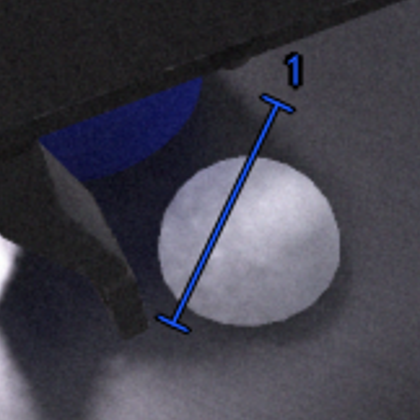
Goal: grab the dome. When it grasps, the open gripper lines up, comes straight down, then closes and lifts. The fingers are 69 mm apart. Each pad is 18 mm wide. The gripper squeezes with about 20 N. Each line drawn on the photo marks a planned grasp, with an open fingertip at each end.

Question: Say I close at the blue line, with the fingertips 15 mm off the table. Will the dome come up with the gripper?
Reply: No.
